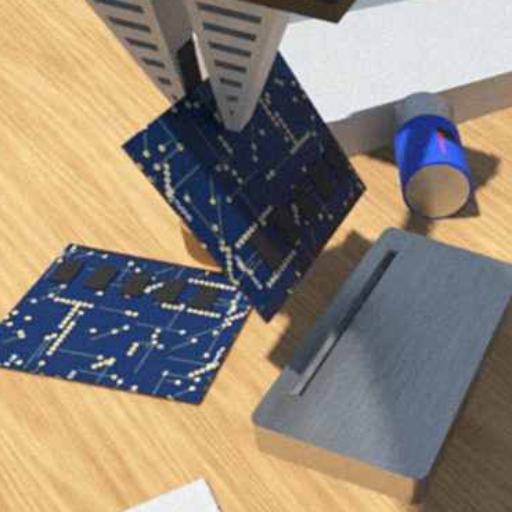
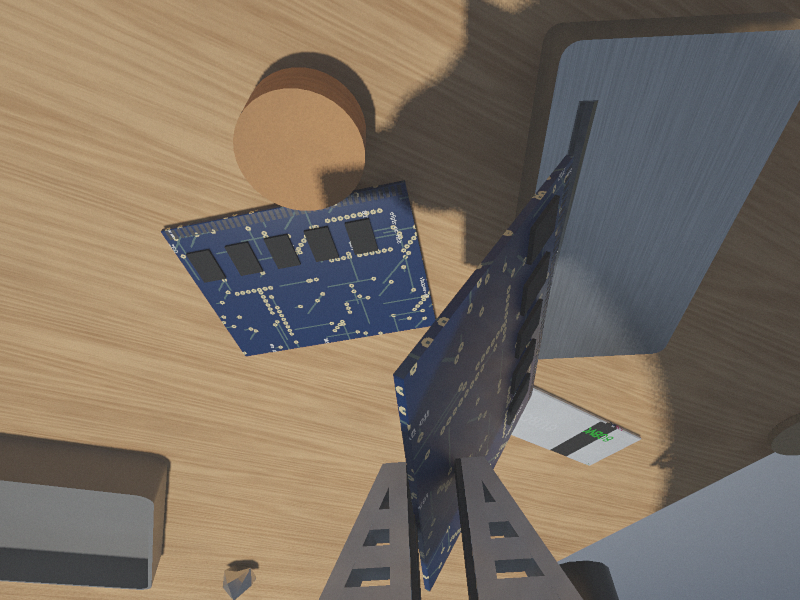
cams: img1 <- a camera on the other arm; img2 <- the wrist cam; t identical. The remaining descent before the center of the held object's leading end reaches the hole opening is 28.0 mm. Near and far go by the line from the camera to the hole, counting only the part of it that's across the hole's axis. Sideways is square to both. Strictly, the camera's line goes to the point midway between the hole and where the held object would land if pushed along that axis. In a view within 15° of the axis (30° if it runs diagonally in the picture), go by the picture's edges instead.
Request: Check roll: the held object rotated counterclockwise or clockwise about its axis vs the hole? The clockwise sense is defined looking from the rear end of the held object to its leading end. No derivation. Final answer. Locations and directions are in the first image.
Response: Counterclockwise
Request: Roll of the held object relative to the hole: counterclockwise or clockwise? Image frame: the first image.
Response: Counterclockwise
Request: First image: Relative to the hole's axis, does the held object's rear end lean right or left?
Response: Left
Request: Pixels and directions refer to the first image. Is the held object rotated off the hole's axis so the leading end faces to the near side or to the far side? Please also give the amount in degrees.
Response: Near side, 18°
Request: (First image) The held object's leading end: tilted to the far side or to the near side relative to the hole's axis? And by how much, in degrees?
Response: Near side, 18°
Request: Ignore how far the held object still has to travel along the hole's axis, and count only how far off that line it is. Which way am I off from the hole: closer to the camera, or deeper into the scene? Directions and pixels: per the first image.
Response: Deeper into the scene.
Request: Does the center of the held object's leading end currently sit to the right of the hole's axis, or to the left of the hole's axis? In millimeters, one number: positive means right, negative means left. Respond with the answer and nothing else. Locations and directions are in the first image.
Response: -9
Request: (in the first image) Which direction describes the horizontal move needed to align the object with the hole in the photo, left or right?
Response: Right
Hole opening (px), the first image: (349, 314)
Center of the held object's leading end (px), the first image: (322, 249)
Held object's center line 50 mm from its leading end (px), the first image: (235, 127)
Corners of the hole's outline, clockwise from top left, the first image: (389, 249), (397, 251), (300, 394), (291, 391)
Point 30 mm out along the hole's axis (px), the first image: (347, 255)
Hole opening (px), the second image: (555, 239)
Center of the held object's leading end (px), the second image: (545, 300)
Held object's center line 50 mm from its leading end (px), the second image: (458, 447)
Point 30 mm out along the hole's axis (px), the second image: (586, 307)
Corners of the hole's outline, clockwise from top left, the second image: (581, 104), (594, 103), (538, 330), (529, 331)
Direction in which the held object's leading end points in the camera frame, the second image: [0.54, -0.60, 0.59]
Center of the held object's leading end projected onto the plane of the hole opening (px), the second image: (522, 238)
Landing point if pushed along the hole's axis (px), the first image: (325, 304)
